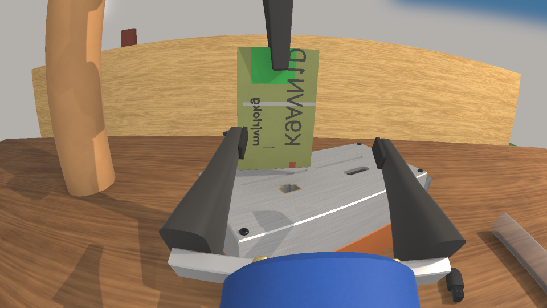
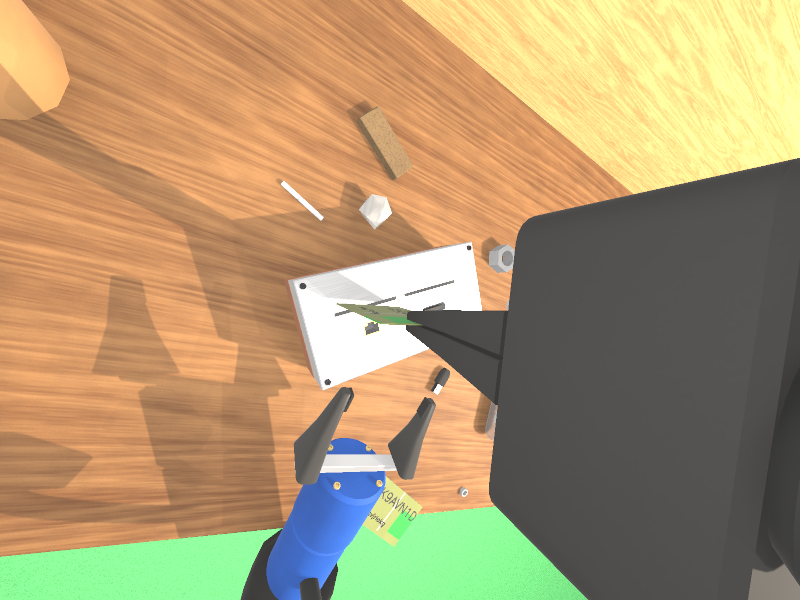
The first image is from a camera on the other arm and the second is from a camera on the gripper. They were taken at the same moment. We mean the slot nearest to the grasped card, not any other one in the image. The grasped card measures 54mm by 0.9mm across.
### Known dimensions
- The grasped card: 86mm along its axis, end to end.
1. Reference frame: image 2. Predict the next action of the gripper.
Swing the grasped card's rear end 2.1° up in the image, pivoting on its leading end. Turn it 18.4° counterclockwise, as seen from its rear end. Move the grasped card 0.0008 m down in the image and 0.0010 m farther from the camera. Then guide it straight in.
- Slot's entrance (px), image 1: x=276, y=177
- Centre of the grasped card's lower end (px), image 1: x=275, y=168
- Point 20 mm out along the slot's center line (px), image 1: x=276, y=151
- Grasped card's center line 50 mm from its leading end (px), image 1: x=277, y=101
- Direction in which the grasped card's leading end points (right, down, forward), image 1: [-0.03, 0.92, 0.39]
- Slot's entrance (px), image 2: x=366, y=306
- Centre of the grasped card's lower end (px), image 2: x=368, y=305
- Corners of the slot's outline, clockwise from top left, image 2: x=334, y=313, x=395, y=296, x=396, y=299, x=335, y=316
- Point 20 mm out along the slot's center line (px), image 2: x=375, y=308
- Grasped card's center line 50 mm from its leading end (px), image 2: x=396, y=314
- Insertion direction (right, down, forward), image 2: [-0.45, -0.07, 0.89]
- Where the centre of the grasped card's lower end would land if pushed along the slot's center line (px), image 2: x=366, y=304
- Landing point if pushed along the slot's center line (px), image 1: x=274, y=176
